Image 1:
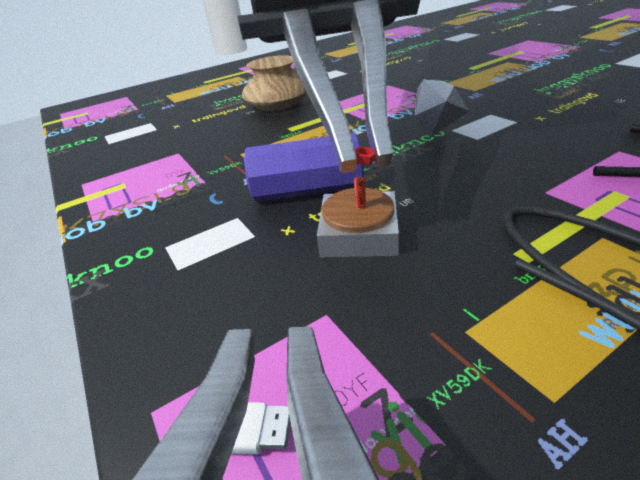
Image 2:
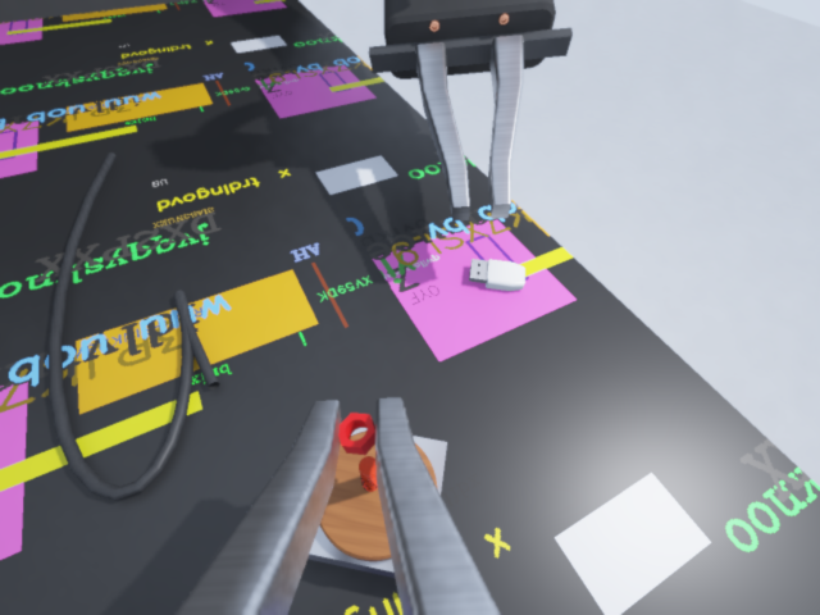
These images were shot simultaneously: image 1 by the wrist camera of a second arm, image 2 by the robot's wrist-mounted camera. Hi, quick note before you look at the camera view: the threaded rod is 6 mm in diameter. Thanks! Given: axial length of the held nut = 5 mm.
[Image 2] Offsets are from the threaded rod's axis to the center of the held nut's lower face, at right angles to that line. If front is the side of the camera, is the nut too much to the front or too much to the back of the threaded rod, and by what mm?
Too much to the back, 4 mm.
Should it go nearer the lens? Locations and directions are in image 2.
Yes
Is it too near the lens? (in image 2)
No
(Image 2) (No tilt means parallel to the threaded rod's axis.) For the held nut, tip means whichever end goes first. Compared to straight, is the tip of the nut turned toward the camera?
Yes
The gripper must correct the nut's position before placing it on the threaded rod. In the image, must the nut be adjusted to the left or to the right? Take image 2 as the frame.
To the right
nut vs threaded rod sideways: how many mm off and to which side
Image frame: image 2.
1 mm, left
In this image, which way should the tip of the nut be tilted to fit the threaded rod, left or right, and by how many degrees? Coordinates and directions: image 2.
Left, 11 degrees
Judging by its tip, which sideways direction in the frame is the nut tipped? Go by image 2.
Right
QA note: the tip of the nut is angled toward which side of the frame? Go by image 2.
Right
